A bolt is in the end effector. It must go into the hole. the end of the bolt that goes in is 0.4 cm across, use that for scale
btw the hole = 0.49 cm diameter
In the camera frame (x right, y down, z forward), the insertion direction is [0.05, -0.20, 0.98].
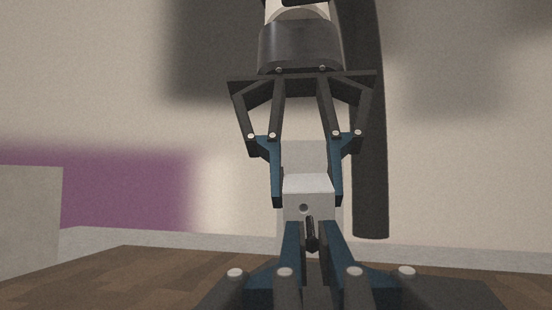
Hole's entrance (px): [303, 208]
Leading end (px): [309, 218]
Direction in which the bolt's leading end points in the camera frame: [0.06, -0.20, 0.98]
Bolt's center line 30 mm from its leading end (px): [312, 246]

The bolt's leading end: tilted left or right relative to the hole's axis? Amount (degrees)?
Right, 1°
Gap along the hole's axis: 13 mm
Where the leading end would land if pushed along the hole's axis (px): [308, 209]

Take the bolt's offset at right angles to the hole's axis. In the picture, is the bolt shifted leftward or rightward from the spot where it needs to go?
It's shifted rightward.

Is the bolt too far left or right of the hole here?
right
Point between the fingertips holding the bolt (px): [311, 238]
